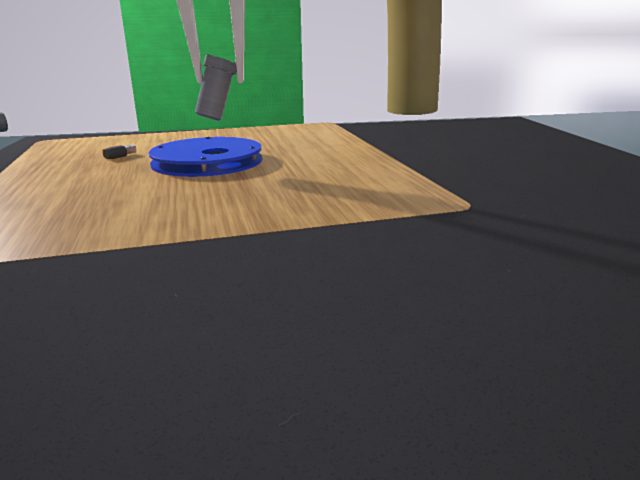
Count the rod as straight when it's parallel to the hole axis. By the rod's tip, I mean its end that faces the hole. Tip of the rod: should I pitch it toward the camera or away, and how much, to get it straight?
Away, 8°
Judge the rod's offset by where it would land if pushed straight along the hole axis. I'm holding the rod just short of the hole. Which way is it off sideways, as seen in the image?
Left.
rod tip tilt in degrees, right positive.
-19
